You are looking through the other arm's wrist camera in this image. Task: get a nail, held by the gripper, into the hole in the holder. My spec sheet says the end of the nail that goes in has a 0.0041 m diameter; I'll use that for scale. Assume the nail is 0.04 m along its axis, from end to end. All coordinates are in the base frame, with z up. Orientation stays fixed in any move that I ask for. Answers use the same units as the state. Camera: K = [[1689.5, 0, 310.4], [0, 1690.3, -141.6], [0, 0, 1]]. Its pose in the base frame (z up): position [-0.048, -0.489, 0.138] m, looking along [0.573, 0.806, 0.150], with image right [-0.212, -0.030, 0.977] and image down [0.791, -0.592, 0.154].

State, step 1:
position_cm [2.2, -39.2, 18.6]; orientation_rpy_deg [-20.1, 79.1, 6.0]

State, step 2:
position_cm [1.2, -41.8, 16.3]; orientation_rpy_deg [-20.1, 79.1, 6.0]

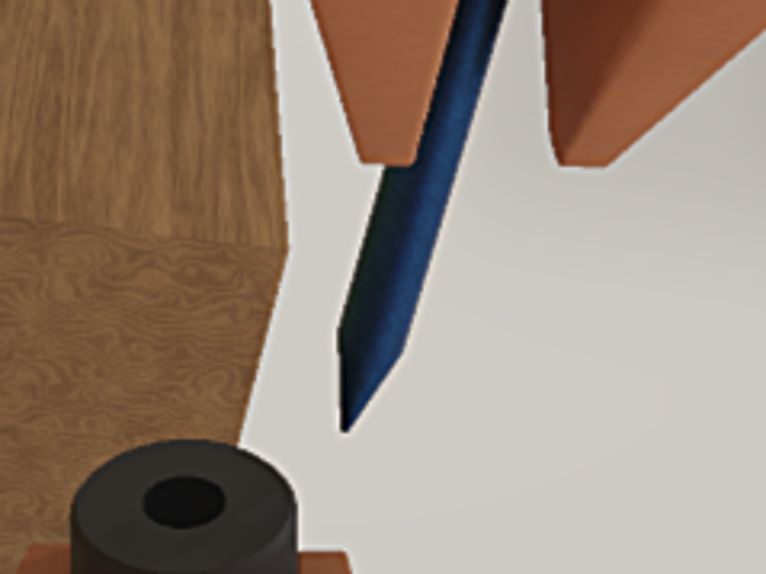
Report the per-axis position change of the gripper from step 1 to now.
[-1.0, -2.6, -2.3]
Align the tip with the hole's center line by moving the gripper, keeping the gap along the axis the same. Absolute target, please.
[1.2, -42.3, 15.4]
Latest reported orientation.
[-20.1, 79.1, 6.0]
